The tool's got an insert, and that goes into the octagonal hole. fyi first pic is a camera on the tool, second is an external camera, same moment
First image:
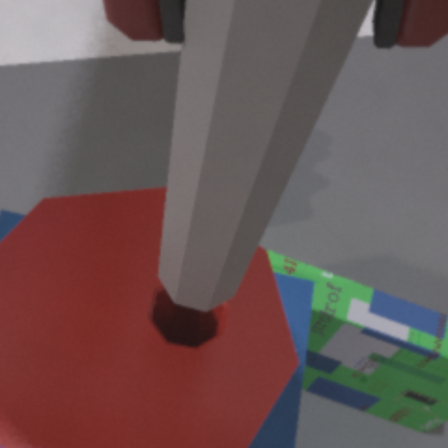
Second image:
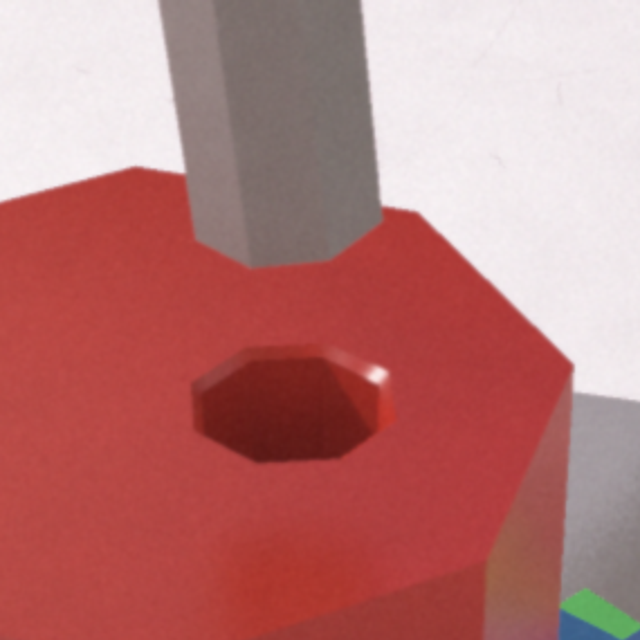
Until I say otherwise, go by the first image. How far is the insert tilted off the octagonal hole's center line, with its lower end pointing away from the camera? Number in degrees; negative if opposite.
7

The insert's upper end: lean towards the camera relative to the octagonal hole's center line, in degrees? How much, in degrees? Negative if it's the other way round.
7

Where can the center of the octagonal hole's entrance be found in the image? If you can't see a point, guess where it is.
(188, 311)

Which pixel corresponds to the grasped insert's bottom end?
(200, 271)

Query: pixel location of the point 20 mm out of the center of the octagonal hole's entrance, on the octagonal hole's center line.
(200, 269)

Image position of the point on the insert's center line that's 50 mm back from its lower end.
(241, 123)

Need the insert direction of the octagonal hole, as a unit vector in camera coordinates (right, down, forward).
[-0.19, 0.40, 0.90]

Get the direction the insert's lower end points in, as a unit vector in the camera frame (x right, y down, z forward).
[-0.16, 0.28, 0.95]

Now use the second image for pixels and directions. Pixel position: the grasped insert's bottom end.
(288, 207)

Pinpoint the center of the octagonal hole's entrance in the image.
(292, 401)

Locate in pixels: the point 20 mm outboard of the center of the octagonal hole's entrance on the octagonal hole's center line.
(288, 197)

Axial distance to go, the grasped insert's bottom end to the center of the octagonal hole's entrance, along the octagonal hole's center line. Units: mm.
19 mm

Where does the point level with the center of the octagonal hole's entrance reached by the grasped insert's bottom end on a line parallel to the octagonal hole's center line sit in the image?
(291, 401)

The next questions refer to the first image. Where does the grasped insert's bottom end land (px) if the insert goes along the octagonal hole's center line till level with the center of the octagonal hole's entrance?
(188, 311)

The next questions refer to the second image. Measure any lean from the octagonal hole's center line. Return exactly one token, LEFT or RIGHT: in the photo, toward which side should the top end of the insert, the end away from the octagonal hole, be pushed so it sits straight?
RIGHT

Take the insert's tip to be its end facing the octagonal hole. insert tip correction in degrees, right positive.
-5
